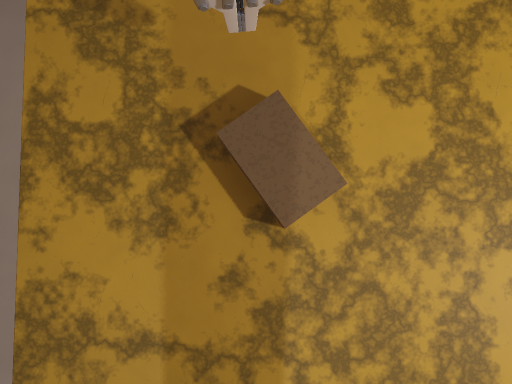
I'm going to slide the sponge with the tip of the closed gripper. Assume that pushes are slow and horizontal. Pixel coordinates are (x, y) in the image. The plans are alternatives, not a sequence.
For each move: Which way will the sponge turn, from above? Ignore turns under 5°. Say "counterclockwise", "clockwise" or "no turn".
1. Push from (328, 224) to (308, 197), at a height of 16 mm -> no turn
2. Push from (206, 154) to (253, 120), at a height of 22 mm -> clockwise
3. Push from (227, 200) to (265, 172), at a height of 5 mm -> no turn
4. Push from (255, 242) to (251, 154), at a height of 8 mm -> clockwise
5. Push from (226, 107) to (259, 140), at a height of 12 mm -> no turn
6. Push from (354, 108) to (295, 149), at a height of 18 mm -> no turn
